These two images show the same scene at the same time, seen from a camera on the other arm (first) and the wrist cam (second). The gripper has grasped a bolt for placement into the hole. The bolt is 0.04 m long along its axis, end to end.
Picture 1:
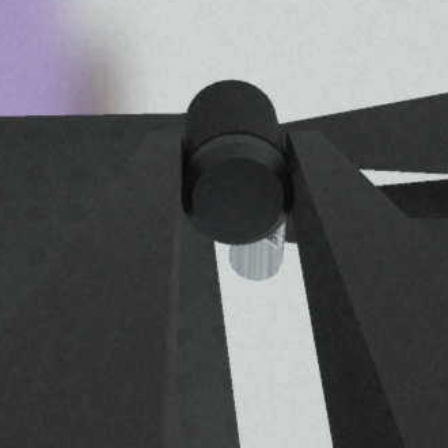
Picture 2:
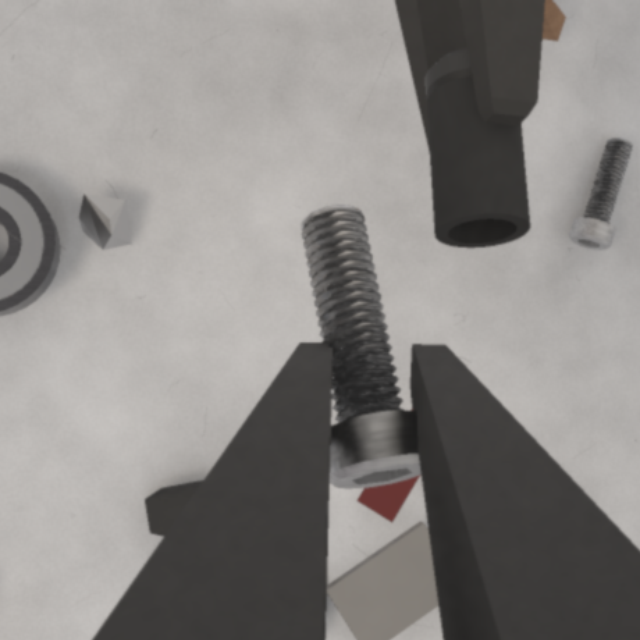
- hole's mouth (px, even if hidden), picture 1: (230, 123)
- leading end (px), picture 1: (255, 260)
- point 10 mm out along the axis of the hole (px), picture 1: (229, 104)
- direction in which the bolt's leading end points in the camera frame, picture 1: [-0.12, 0.46, -0.88]
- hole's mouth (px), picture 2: (482, 231)
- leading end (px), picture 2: (331, 219)
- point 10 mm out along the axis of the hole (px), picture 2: (486, 290)
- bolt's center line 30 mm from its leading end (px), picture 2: (369, 409)
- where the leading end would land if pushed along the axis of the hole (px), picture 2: (331, 208)
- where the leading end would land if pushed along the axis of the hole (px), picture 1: (256, 264)
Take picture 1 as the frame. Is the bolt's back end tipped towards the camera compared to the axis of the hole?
yes
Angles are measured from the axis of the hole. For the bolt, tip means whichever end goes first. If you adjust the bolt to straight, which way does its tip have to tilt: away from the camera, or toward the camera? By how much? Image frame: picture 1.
Toward the camera, 5.8 degrees
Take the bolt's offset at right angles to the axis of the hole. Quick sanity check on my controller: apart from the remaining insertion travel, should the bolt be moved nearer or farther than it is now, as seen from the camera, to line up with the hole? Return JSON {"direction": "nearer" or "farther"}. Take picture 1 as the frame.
{"direction": "nearer"}
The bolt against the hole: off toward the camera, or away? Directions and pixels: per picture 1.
away
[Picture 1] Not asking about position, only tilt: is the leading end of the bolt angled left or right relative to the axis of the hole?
left
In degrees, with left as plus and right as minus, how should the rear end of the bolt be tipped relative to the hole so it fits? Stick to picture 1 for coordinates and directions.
+7.9°
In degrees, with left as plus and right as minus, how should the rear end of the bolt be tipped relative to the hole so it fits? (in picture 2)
+8.8°
